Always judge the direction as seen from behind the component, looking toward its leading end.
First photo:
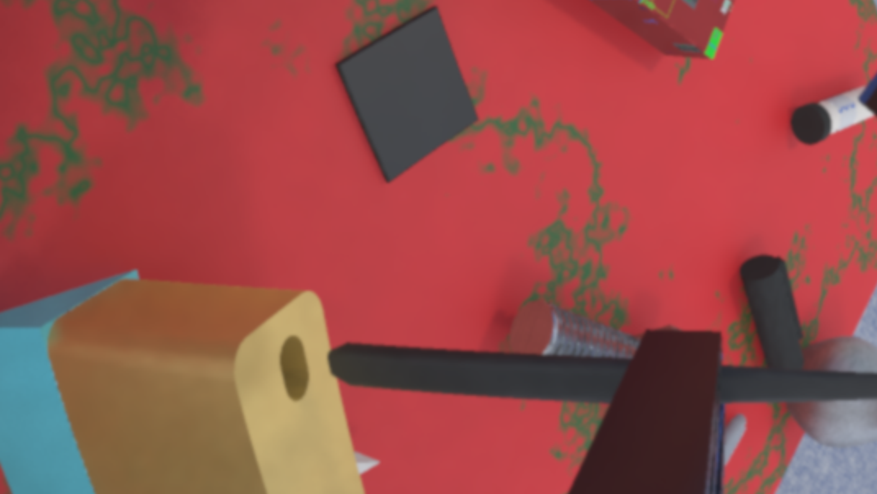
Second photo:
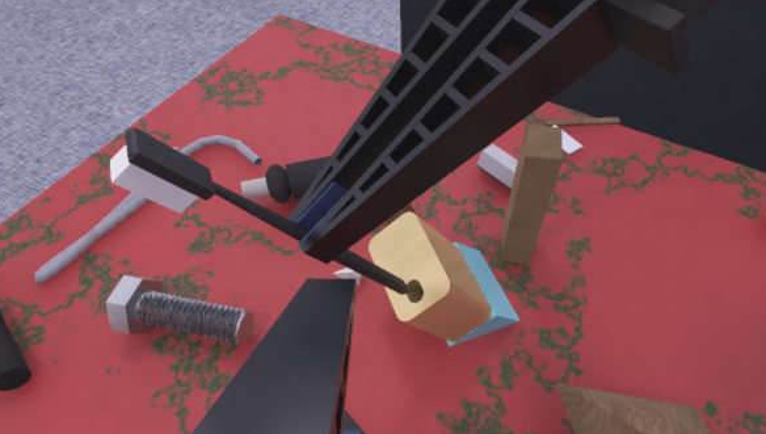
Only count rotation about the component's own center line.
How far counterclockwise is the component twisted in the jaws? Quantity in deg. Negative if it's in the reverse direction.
-10
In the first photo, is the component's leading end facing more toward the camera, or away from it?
away
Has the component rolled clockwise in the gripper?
yes
